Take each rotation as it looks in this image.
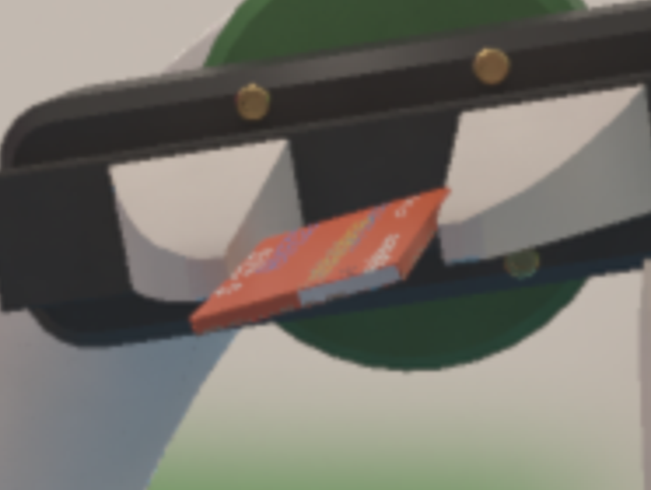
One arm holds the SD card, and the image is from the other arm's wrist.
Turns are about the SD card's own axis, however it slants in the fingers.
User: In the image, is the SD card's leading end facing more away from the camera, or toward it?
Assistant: Toward

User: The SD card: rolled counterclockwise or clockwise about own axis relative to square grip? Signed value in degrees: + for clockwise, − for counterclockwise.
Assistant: -9
